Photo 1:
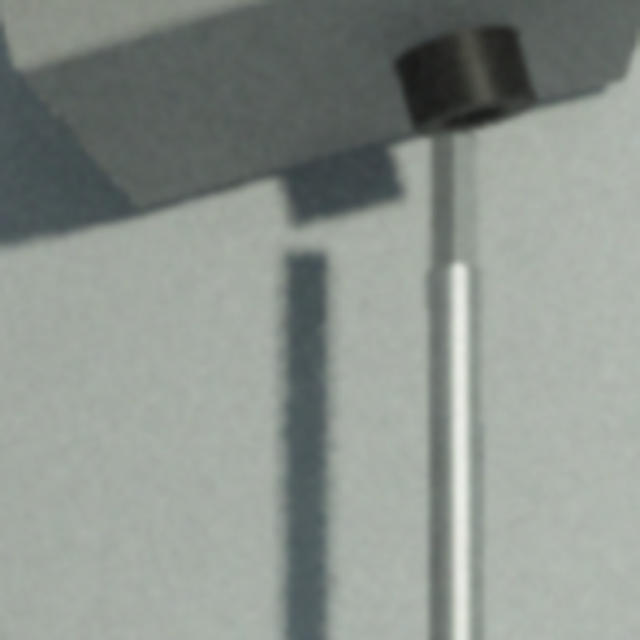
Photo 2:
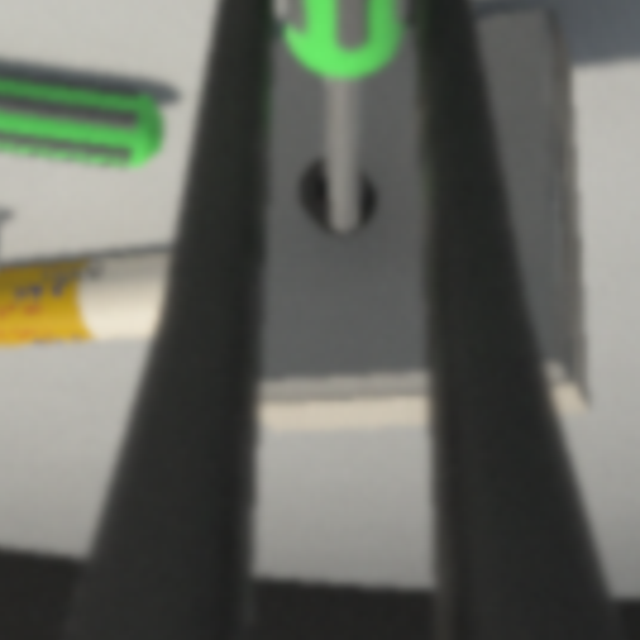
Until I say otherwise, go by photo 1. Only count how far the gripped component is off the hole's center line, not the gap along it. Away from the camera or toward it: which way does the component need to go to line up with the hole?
away
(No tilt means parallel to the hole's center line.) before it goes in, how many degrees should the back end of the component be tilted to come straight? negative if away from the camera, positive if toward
-2.4°
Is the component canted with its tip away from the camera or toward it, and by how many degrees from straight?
Tip away from the camera, 2.4°
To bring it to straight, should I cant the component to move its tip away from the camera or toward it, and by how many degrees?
Tip toward the camera, 2.4°
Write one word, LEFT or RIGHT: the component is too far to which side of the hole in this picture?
LEFT
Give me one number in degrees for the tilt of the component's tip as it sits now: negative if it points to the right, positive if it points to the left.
-14.7°
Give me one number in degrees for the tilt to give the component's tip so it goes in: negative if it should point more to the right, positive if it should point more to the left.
+14.7°
